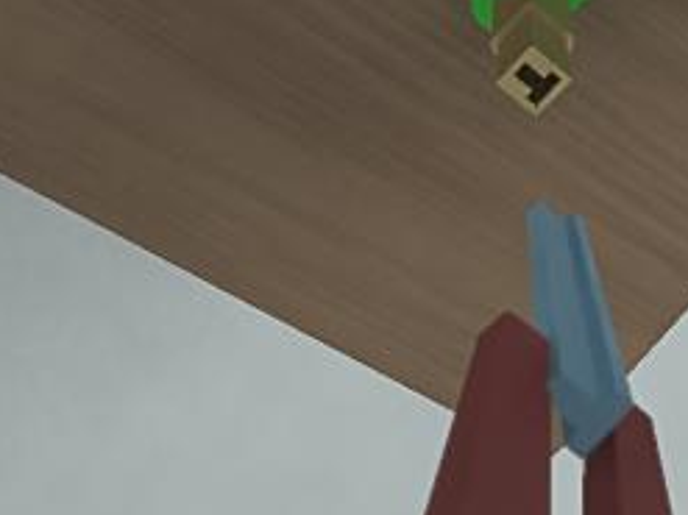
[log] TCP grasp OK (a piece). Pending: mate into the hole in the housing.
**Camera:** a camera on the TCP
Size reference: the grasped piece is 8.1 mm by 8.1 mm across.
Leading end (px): (550, 221)
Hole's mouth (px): (533, 81)
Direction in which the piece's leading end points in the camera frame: [-0.08, -0.23, 0.97]
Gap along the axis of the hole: 67.5 mm
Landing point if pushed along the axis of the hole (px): (542, 79)
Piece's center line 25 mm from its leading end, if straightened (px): (554, 300)

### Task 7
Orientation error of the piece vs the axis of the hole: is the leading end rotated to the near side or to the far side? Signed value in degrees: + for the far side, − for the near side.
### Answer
15

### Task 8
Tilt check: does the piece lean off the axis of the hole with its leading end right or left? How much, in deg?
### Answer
1° left

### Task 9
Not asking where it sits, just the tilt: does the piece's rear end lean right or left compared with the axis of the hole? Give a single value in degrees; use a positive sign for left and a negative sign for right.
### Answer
-1

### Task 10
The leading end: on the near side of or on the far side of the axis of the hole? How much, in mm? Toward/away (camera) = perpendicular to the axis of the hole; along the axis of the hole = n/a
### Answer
0.5 mm to the near side
